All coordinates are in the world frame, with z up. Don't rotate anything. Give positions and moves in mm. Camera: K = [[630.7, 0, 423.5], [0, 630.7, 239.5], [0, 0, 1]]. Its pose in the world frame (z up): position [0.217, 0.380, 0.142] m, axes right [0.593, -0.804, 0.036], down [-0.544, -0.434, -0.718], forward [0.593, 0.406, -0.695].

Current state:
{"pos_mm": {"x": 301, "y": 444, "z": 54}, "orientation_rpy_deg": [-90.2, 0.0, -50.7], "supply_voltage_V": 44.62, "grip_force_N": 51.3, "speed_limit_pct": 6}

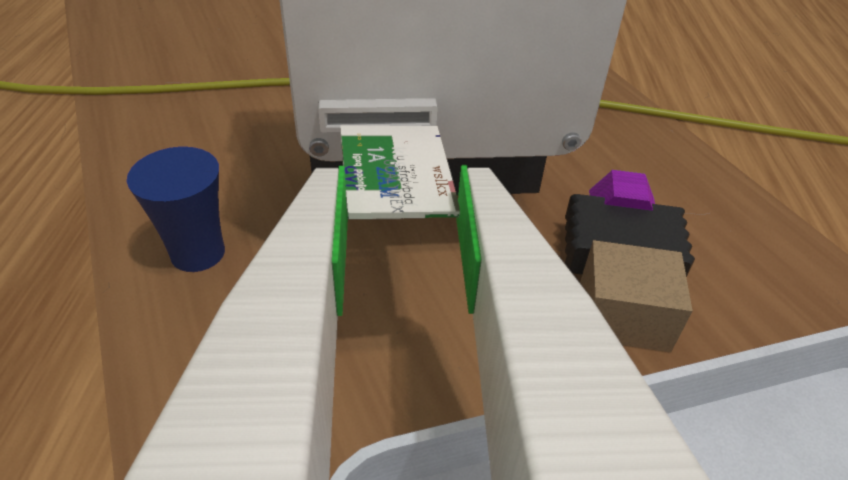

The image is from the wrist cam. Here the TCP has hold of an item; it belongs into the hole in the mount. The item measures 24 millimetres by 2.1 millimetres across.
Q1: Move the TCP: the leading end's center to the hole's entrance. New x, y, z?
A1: {"x": 300, "y": 446, "z": 56}
